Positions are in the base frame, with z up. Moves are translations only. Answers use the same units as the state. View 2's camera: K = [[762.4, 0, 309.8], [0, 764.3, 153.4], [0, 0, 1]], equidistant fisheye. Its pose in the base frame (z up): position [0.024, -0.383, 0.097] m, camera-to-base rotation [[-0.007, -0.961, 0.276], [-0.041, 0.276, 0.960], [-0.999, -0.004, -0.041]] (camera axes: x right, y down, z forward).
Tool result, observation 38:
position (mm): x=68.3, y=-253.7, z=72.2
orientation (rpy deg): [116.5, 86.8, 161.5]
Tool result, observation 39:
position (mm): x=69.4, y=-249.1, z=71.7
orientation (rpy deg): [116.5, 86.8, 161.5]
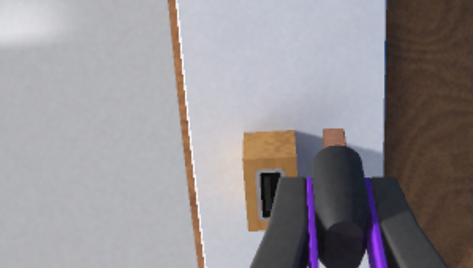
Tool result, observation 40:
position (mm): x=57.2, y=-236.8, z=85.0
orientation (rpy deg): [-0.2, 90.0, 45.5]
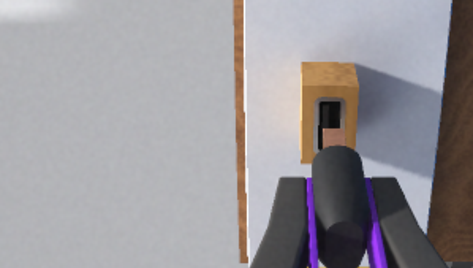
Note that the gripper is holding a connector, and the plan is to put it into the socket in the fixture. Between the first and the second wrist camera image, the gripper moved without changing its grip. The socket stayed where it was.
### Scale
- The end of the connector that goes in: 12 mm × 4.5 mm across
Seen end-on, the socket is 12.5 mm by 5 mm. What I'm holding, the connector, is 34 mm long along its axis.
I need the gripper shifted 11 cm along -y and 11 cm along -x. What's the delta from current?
x=-110.0, y=-110.0, z=0.0
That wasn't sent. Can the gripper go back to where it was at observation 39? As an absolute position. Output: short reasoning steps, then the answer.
Now at x=57.2, y=-236.8, z=85.0
Move by x=12.2, y=-12.3, z=-13.3
x: 57.2 + 12.2 = 69.4
y: -236.8 - 12.3 = -249.1
z: 85.0 - 13.3 = 71.7
Answer: x=69.4, y=-249.1, z=71.7
